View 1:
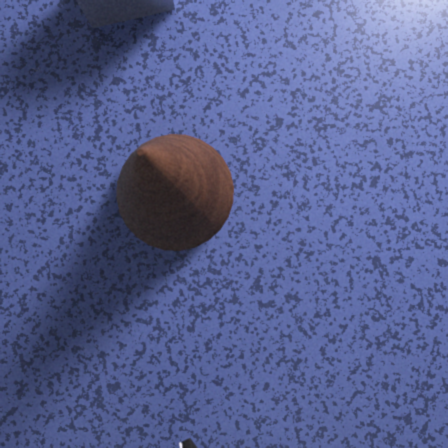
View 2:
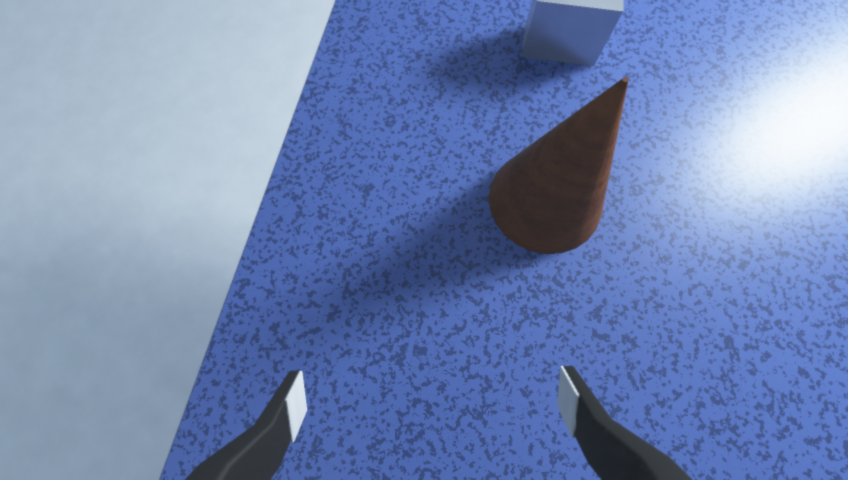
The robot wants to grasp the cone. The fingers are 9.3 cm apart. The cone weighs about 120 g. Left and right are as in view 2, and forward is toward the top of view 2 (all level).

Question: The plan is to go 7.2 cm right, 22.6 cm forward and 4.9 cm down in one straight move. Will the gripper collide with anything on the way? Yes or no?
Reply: Yes
